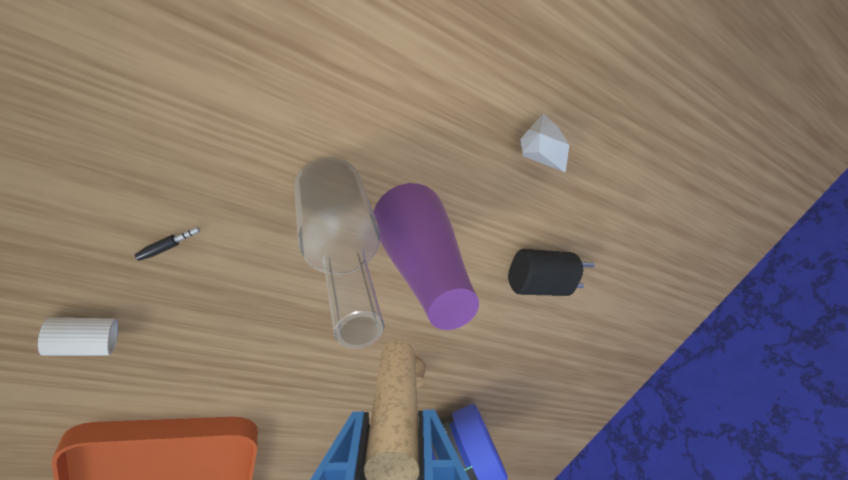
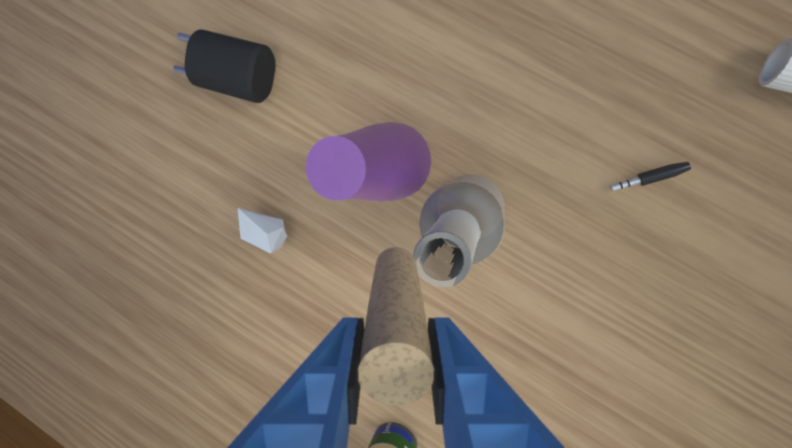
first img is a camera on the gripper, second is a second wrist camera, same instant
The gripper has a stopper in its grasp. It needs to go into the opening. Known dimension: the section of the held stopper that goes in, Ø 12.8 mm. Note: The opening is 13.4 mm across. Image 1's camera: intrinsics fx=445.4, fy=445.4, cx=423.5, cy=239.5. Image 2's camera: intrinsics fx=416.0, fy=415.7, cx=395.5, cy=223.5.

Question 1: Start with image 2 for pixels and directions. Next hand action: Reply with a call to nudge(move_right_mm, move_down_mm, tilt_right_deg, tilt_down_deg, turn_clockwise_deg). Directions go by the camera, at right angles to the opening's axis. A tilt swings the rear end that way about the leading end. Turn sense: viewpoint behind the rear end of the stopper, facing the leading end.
nudge(10.9, 1.0, -14, -9, 0)
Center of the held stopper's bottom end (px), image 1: (398, 354)
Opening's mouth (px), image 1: (359, 331)
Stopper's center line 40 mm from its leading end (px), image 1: (392, 454)
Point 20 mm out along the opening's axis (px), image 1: (369, 374)
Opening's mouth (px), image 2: (441, 259)
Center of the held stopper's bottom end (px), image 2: (396, 265)
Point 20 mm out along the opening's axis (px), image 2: (430, 279)
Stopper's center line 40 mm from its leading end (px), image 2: (396, 357)
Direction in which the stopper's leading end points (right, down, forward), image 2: [0.00, -0.34, 0.94]
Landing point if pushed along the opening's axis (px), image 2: (406, 254)
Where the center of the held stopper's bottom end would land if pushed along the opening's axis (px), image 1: (390, 327)
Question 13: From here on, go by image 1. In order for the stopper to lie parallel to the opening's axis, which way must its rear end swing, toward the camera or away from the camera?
Away
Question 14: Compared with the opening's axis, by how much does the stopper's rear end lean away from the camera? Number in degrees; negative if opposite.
-11
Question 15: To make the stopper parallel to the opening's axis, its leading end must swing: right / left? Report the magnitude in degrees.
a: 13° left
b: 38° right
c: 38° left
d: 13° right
a
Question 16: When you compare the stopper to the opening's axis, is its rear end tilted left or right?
Left
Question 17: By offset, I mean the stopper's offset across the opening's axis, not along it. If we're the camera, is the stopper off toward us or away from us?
away from us
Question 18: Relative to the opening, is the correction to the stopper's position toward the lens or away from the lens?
Toward the lens
